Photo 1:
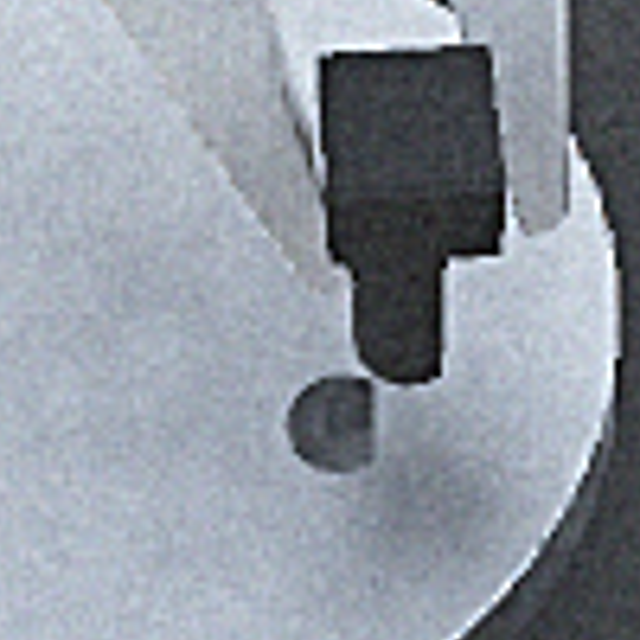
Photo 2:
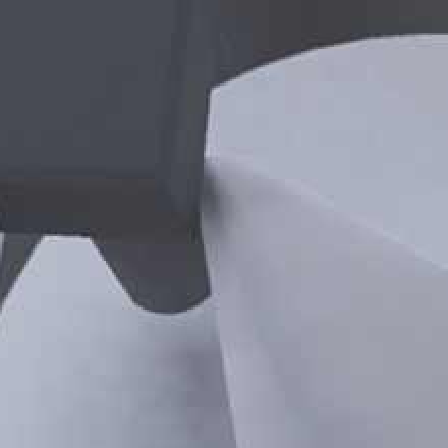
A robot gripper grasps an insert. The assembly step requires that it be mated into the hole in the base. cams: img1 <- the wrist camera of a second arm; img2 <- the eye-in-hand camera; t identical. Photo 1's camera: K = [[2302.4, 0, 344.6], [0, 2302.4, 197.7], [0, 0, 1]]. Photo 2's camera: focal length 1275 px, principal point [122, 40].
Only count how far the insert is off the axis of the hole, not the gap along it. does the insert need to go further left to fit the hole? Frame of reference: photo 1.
yes

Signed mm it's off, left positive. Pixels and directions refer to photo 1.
-8.6 mm

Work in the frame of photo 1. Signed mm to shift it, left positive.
8.6 mm

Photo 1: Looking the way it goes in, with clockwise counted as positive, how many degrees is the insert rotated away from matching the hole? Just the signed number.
-3

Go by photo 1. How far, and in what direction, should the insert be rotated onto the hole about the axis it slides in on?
3 degrees clockwise

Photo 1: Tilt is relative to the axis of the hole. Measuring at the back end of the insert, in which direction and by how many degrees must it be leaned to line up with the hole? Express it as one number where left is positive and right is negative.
+4°

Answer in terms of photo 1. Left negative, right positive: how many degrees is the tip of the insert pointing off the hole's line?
-4°

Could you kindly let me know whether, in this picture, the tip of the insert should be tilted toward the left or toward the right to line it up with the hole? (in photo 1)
The tip should be tilted toward the right.
